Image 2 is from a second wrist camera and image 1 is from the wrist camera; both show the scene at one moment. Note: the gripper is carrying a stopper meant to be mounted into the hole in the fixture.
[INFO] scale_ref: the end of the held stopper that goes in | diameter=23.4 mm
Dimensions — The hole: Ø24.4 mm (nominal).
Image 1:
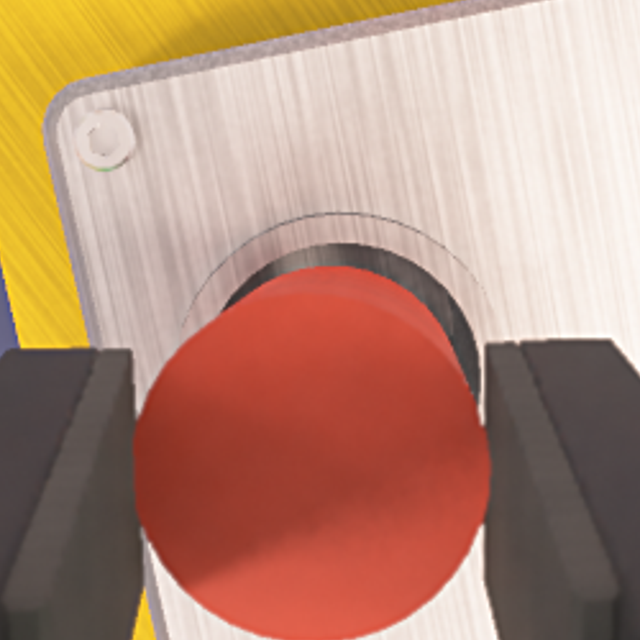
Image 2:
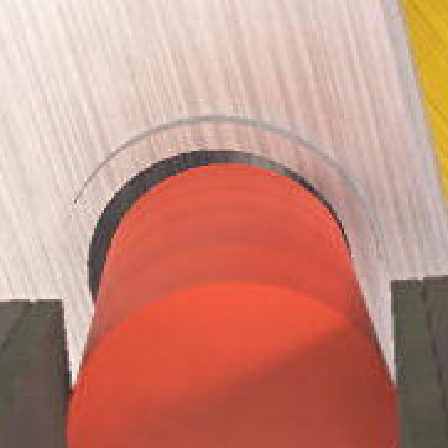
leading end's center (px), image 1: (331, 393)
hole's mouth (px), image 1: (341, 382)
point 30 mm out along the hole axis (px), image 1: (350, 458)
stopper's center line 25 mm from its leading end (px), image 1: (313, 457)
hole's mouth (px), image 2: (220, 275)
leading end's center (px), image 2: (229, 279)
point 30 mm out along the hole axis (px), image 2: (199, 430)
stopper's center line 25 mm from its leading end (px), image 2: (234, 406)
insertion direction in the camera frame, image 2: [-0.04, -0.43, 0.90]
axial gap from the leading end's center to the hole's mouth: 2 mm
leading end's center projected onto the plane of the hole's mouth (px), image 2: (230, 269)
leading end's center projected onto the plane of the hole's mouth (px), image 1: (330, 388)
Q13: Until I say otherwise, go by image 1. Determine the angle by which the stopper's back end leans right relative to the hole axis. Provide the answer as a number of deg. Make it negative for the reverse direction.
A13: -4
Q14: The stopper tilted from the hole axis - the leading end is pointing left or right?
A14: right
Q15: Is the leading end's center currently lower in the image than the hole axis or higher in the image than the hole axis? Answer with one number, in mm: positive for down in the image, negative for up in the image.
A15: +1
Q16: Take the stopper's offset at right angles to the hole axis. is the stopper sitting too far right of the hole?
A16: no
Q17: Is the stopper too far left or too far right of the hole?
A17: left
